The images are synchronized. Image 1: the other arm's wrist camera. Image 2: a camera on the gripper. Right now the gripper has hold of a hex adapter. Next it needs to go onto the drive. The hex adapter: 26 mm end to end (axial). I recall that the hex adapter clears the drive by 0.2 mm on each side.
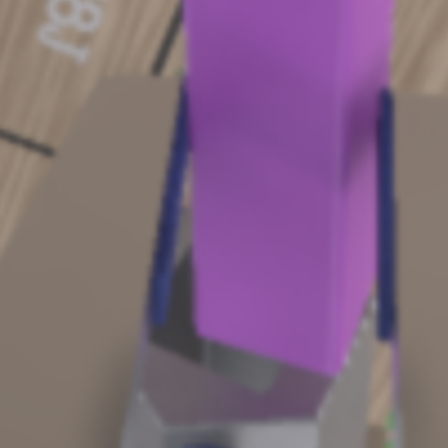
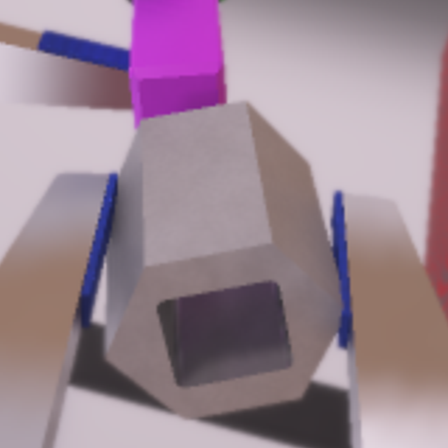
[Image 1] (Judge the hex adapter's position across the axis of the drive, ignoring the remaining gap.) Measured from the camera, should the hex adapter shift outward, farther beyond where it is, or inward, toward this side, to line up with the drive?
Inward

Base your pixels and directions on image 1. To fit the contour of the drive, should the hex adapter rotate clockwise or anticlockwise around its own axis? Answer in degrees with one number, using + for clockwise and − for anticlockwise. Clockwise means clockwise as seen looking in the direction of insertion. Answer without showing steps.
6

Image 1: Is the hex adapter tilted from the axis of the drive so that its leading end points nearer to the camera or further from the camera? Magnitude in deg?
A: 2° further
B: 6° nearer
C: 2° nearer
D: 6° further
C

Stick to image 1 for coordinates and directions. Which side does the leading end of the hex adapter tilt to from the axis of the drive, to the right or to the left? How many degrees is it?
right, 1°
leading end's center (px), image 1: (232, 306)
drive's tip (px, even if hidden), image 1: (289, 302)
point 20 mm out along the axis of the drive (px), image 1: (288, 442)
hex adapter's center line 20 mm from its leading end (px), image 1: (231, 431)
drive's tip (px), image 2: (180, 109)
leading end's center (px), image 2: (208, 180)
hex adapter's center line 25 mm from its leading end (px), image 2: (225, 327)
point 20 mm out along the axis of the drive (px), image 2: (182, 205)
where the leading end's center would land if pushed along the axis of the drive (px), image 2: (206, 148)
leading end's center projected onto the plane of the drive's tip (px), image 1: (231, 253)
